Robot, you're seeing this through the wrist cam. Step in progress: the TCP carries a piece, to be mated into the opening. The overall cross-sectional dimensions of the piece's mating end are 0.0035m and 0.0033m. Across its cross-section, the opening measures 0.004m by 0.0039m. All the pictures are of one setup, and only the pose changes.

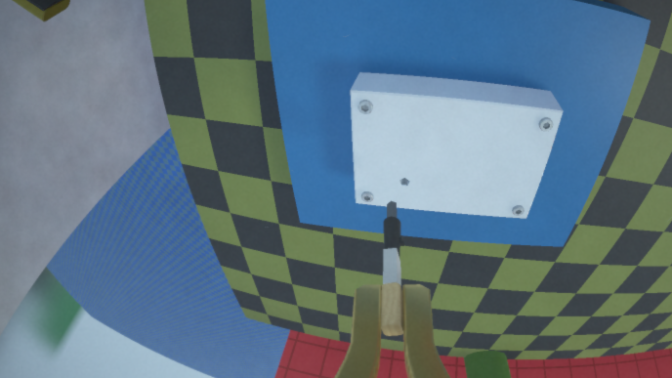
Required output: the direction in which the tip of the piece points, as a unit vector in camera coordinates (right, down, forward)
[0.01, -0.59, 0.81]

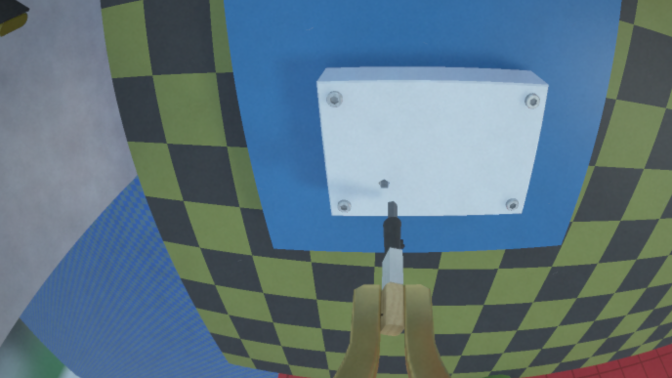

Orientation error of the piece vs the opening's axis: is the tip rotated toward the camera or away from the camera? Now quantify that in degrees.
Toward, 6.7 degrees

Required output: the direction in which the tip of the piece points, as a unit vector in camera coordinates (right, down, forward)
[0.01, -0.59, 0.81]

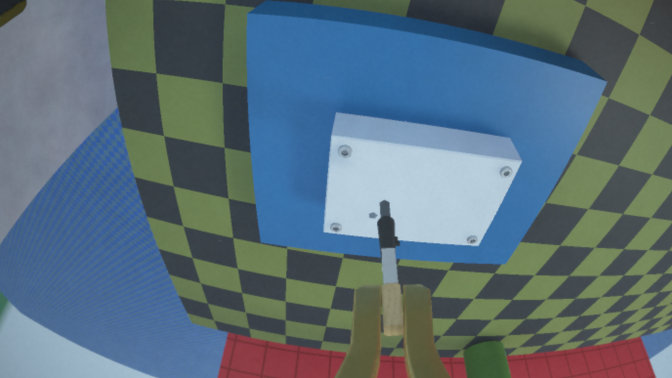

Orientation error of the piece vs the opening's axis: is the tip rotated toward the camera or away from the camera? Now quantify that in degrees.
Toward, 0.5 degrees

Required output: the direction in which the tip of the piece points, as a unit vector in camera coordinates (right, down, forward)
[-0.05, -0.60, 0.80]

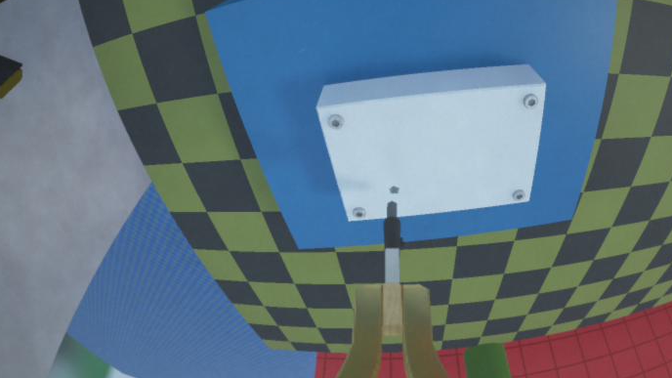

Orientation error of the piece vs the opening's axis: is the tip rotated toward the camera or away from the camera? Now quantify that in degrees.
Away, 0.4 degrees

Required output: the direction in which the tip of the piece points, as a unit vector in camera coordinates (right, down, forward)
[0.01, -0.59, 0.81]

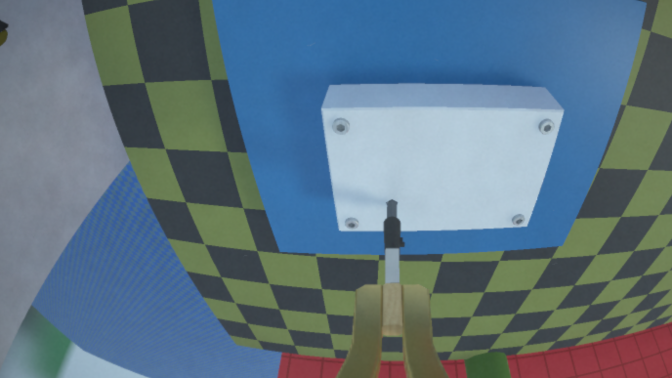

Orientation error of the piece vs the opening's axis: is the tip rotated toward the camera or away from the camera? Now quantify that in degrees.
0.0 degrees

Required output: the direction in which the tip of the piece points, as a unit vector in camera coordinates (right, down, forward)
[0.01, -0.59, 0.81]

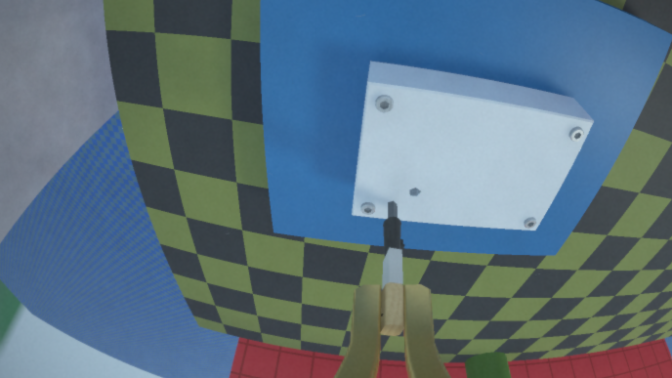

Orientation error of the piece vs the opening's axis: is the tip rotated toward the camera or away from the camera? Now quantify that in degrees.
0.0 degrees

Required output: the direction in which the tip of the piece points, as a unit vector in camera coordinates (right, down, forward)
[0.01, -0.59, 0.81]

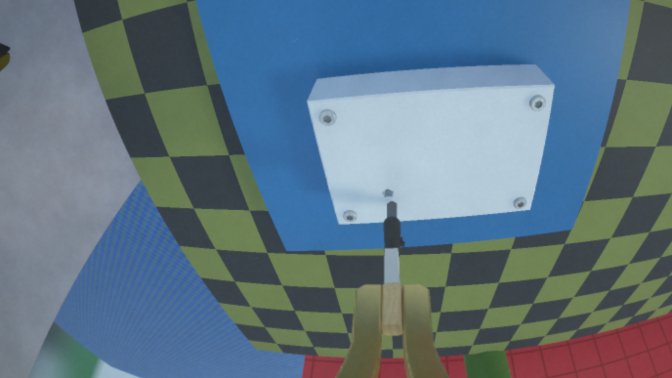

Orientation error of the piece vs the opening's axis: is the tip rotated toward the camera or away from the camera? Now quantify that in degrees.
0.0 degrees

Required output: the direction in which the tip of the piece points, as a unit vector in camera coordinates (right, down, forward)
[0.01, -0.59, 0.81]
